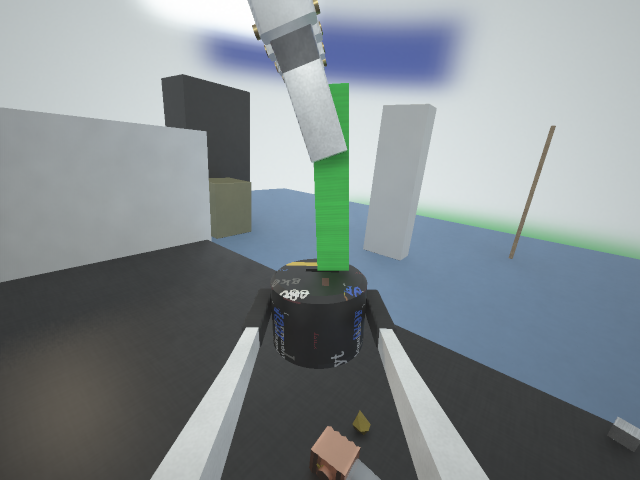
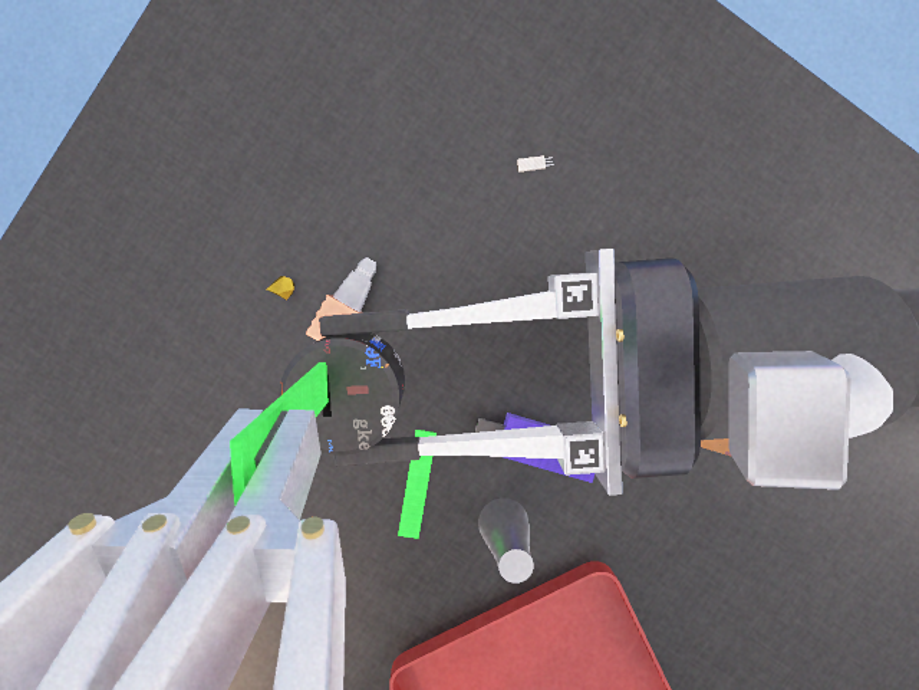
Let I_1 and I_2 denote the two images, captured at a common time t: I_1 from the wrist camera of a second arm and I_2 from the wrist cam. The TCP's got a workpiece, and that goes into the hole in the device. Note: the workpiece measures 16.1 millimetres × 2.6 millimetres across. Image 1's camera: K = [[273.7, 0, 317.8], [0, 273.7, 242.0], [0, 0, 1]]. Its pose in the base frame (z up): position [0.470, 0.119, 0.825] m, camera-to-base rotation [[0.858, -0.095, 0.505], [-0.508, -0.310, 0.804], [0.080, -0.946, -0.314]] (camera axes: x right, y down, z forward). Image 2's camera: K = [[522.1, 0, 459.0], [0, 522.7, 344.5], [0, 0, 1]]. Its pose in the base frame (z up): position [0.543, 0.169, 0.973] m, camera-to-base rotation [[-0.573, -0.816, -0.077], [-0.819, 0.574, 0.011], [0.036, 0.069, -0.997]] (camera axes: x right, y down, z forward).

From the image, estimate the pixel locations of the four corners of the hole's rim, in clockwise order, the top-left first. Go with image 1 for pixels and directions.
(306, 268), (338, 269), (338, 272), (305, 271)
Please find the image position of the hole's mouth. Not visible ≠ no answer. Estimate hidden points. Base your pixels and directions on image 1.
(322, 270)
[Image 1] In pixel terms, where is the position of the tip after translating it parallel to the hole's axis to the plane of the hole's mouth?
(333, 270)
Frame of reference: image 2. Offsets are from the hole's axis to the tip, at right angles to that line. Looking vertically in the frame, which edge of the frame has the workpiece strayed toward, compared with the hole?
The top edge
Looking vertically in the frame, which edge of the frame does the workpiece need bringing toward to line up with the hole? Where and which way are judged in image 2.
The bottom edge
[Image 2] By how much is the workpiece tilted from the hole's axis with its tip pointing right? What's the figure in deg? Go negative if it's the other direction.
1
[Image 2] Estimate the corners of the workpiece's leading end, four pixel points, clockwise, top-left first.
(319, 362), (326, 362), (328, 401), (321, 401)
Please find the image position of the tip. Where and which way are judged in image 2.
(323, 382)
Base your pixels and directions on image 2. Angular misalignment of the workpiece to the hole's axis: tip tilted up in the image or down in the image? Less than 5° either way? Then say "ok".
ok
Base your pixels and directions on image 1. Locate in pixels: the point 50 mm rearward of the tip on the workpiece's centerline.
(331, 169)
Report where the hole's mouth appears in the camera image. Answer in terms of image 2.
(325, 395)
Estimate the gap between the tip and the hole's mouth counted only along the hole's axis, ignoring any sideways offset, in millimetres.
0 mm
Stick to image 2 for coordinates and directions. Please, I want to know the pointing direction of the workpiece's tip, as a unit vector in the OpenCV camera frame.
[-0.02, -0.18, 0.98]
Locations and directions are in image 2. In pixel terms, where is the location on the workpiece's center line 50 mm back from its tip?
(284, 424)
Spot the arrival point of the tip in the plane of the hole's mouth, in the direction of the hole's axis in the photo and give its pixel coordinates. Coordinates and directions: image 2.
(324, 381)
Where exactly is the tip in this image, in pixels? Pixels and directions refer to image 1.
(333, 269)
